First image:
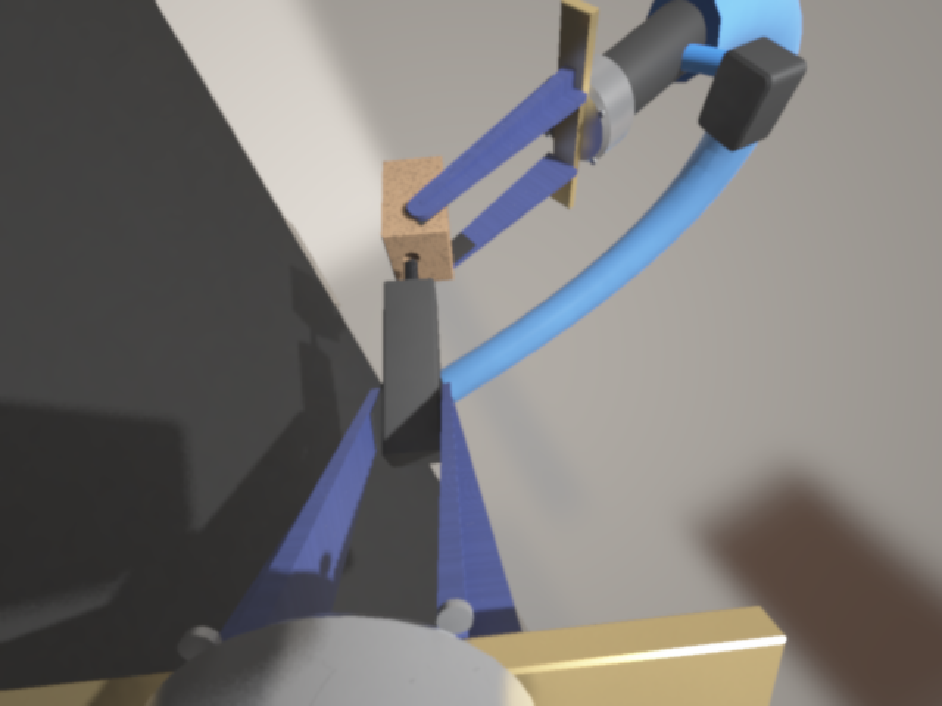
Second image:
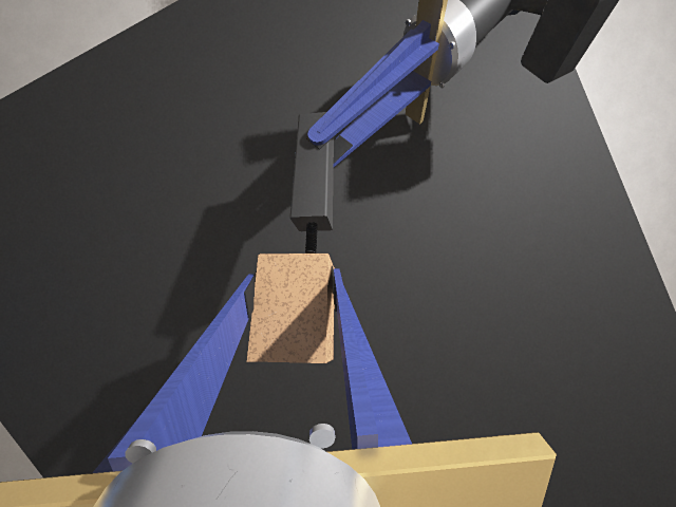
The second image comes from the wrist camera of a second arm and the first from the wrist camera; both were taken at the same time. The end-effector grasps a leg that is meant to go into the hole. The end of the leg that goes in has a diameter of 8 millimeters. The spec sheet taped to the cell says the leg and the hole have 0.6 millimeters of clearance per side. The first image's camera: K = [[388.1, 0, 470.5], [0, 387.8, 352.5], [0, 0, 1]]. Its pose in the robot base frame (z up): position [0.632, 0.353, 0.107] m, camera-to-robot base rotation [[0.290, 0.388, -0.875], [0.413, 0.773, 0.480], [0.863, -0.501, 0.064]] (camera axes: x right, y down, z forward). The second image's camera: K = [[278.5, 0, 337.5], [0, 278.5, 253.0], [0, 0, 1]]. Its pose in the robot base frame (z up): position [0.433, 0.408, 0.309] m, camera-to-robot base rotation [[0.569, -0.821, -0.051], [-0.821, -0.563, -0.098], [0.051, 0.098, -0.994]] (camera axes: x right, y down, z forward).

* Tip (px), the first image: (410, 263)
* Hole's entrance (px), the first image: (411, 258)
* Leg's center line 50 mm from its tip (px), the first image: (412, 340)
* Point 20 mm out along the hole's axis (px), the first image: (412, 286)
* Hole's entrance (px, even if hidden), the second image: (304, 263)
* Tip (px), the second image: (310, 253)
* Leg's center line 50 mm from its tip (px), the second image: (313, 189)
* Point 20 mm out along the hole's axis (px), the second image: (306, 236)
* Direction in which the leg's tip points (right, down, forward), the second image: [-0.02, 0.95, -0.30]
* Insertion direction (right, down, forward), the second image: [-0.02, 0.95, -0.30]
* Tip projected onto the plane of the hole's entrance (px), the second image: (310, 263)
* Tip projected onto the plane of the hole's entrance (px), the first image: (410, 254)
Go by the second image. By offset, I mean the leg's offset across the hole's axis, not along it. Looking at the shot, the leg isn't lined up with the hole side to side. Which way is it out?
Right
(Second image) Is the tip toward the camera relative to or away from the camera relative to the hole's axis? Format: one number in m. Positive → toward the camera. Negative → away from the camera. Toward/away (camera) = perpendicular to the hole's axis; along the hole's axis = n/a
+0.0008
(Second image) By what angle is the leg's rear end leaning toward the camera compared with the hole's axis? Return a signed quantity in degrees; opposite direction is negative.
0
